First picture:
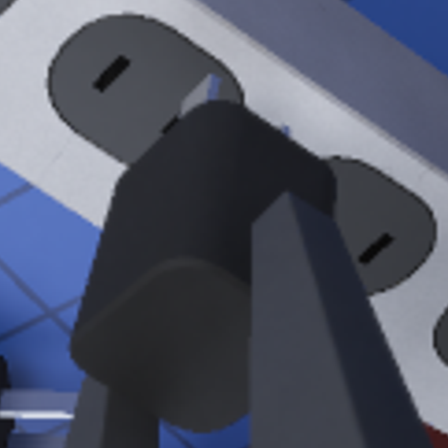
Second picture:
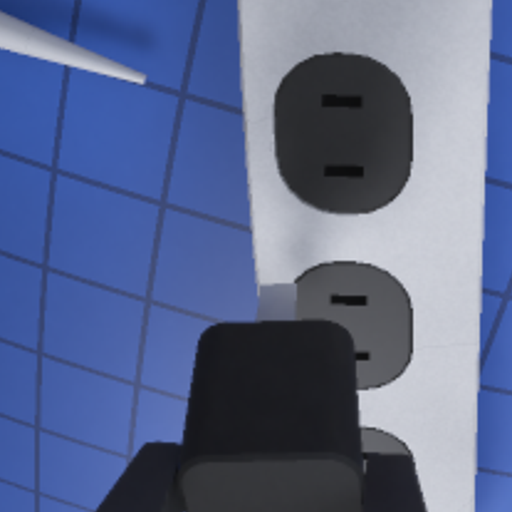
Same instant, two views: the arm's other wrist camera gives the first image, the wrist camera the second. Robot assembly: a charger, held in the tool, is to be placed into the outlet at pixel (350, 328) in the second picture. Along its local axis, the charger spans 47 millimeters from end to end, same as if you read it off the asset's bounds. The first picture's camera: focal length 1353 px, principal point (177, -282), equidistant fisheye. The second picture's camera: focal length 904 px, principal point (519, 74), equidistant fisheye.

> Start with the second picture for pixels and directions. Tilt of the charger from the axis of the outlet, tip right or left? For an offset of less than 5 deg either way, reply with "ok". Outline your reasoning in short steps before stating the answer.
Tip at (282, 316)
30 mm back along its center line: (277, 433)
If it were straight, that would be at (253, 427)
The difference has a component of 24.5 px right
At about 6.78 px/mm, that's 24.5 / 6.78 = 3.6 mm
Its tail end leans asin(3.6 / 30) = 7° that way, so its tip points left
So: left
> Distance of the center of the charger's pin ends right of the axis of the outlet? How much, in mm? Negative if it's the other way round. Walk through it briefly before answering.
Tip at (282, 316), outlet at (350, 328)
Gap along the axis ≈ 9.0 mm
Pushed straight in, it lands at (289, 289)
Its miss has a component of 67.5 px left
Scale that way ≈ 5.4 px/mm
Offset = 67.5 / 5.4 = 12.5 mm
So: -12.5
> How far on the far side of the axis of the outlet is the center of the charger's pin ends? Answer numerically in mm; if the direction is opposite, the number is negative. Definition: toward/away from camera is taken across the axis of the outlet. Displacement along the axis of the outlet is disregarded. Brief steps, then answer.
The second picture: tip at (282, 316), outlet at (350, 328)
The first picture: tip at (238, 113), outlet at (146, 97)
Let g be the gap along the axis, d the offset away from the second picture's camera, and s the offset to the right in the second picture
s ≈ -12.5 mm
In the second picture it looks -0.2 mm out along the axis: 0.57 g + 0.82 d + 0.05 s = -0.2
In the first picture it looks 0.7 mm out along the axis: 0.53 g - 0.6 d + 0.6 s = 0.7
Solving: g = 9.0 mm, d = -5.7 mm
So: -5.7
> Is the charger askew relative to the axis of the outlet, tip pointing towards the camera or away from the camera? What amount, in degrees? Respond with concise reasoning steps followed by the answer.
Tip at (282, 316)
30 mm back along its center line: (277, 433)
If it were straight, that would be at (253, 427)
The difference has a component of 1.3 px away from the camera
At about 4.92 px/mm, that's 1.3 / 4.92 = 0.3 mm
Its tail end leans asin(0.3 / 30) = 1° that way, so its tip points towards the camera
So: towards, 1 deg
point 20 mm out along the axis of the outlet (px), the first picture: (136, 176)
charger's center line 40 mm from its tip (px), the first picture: (200, 314)
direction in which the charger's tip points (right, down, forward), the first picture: [0.14, -0.34, 0.93]
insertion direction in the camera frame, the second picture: [-0.08, -0.32, 0.94]
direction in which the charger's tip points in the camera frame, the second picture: [-0.19, -0.35, 0.92]
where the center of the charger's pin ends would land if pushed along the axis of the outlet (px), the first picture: (238, 79)
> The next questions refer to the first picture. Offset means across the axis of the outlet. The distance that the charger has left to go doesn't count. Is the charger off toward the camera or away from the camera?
toward the camera
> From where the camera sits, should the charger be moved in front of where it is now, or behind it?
behind
